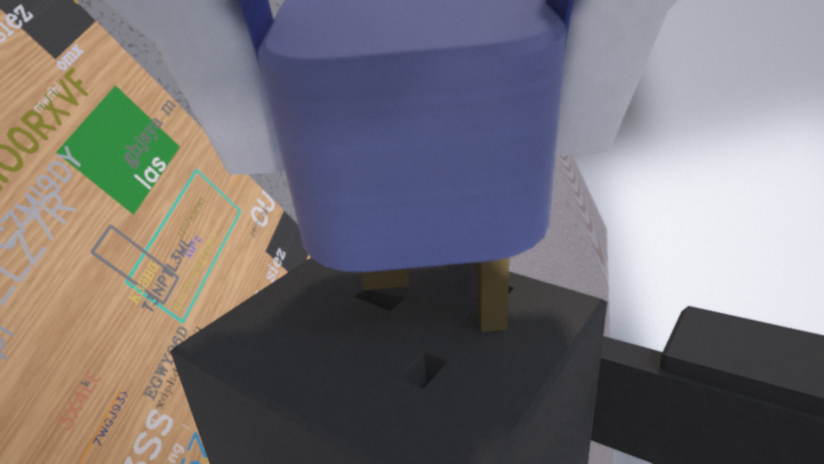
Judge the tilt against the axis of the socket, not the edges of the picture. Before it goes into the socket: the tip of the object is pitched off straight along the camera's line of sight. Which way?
Away from the lens

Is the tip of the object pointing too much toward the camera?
No

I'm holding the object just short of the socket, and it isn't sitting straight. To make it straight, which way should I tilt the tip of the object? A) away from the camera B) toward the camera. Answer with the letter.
B

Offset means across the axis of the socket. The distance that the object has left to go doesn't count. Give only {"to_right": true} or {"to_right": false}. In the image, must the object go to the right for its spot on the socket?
{"to_right": false}

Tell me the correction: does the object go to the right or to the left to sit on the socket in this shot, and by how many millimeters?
To the left, 2.8 millimeters

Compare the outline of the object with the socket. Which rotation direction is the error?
Counterclockwise

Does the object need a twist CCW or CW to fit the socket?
It needs a 37.5° twist CW.

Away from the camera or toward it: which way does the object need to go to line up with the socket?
toward

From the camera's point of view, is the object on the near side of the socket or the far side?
The far side.
